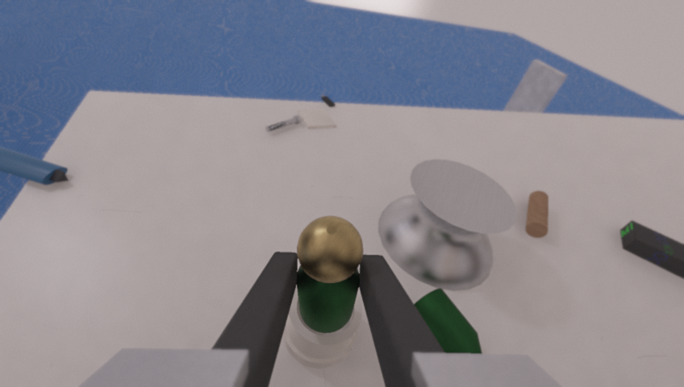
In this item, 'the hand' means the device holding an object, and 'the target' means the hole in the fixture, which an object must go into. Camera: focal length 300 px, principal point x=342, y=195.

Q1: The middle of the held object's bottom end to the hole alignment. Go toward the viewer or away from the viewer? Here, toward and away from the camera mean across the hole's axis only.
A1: Away

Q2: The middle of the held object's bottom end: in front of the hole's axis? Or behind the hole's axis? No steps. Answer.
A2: In front

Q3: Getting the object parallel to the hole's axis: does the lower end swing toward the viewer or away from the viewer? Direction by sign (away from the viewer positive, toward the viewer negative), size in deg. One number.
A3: -8

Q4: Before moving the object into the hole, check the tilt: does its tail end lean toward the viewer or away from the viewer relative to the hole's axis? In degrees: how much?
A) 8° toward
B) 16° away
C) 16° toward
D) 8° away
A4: A

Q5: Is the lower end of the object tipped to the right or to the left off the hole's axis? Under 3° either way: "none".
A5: Right

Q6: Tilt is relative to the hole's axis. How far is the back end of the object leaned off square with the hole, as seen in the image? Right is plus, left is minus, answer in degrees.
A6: -5°

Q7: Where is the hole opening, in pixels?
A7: x=326, y=306

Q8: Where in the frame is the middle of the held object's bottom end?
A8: x=326, y=305

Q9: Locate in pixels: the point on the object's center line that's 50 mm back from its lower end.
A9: x=330, y=250

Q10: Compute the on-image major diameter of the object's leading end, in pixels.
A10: 52 px

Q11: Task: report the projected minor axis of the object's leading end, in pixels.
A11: 51 px

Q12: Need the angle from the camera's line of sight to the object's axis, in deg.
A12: 21°

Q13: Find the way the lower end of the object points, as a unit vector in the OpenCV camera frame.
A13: [-0.07, 0.66, 0.75]

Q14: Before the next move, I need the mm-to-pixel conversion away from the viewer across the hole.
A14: 1.8

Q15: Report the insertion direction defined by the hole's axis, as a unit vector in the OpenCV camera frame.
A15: [-0.18, 0.73, 0.66]

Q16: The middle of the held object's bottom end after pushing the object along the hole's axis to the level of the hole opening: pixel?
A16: x=323, y=315

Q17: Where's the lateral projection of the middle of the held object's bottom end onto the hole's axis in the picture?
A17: x=329, y=296

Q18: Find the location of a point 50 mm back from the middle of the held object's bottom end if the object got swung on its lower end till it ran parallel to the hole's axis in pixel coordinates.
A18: x=346, y=239
